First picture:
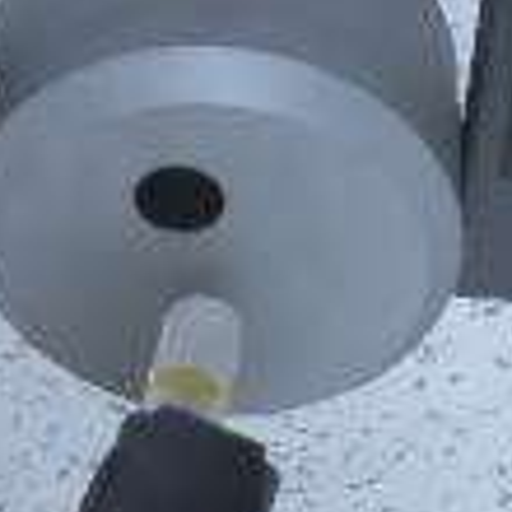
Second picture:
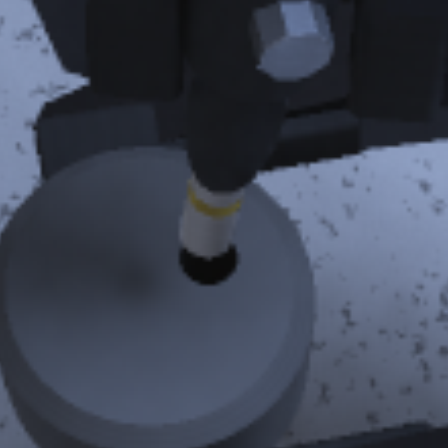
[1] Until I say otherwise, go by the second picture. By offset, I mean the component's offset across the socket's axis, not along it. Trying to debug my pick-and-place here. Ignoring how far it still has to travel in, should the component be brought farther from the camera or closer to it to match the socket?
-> Farther
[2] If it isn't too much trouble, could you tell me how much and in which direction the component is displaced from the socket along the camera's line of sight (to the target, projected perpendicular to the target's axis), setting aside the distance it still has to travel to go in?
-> 2.0 mm toward the camera
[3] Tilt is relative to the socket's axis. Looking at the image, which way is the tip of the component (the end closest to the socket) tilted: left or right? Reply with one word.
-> left
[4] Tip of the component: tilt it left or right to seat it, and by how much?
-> Right by 8°
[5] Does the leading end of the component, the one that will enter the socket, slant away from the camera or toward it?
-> toward
